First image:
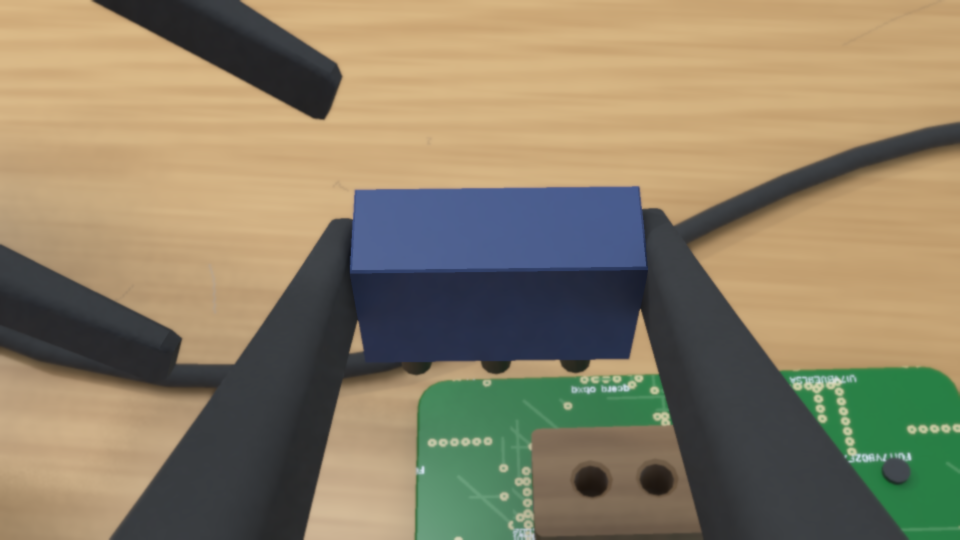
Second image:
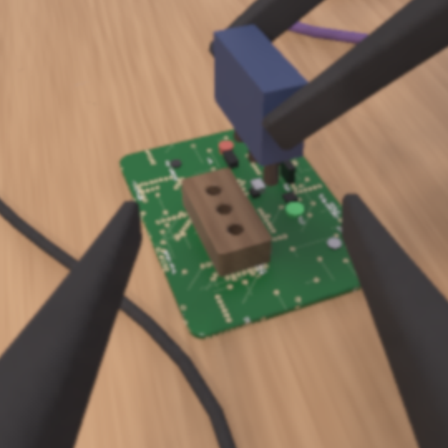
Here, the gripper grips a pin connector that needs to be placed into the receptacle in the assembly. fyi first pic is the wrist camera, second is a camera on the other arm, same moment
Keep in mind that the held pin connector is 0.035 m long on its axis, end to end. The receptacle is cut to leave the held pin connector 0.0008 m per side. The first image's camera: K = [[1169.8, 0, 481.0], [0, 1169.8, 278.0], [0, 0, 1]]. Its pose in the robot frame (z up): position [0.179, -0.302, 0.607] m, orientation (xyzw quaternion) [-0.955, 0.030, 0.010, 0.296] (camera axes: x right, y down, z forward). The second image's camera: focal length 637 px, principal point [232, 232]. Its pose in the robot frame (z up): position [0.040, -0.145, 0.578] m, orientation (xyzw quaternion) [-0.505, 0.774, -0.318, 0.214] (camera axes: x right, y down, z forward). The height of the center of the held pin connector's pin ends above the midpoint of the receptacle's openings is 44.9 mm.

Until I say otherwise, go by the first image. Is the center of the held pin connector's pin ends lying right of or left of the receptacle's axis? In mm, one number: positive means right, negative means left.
-28.0
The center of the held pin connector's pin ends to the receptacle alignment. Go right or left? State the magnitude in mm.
28.0 mm right
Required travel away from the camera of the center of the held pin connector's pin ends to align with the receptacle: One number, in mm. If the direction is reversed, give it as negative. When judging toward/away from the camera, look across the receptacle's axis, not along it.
4.1
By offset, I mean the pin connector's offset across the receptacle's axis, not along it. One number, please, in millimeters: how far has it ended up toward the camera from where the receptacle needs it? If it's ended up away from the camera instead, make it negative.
+4.1 mm
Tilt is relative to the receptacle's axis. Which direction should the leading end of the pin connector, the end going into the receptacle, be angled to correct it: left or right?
right
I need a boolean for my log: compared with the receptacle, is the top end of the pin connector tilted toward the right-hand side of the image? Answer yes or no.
yes
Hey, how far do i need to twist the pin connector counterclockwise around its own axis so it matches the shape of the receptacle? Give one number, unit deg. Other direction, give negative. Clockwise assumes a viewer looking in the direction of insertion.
0
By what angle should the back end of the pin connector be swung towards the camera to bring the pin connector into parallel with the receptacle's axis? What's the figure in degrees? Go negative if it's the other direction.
-1
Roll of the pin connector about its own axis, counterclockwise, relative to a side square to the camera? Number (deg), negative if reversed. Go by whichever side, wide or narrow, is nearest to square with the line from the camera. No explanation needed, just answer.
2
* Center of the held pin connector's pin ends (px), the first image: [495, 360]
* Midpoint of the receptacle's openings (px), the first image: [657, 478]
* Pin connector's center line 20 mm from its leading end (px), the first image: [497, 290]
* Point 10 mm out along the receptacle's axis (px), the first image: [662, 454]
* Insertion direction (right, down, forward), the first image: [0.04, 0.56, 0.83]
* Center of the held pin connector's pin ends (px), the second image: [255, 159]
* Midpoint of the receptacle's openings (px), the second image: [224, 208]
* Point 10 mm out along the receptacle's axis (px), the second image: [223, 188]
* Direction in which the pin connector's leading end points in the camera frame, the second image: [0.00, 0.74, 0.68]
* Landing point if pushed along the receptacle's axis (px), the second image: [253, 257]
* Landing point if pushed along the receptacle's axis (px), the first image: [502, 484]
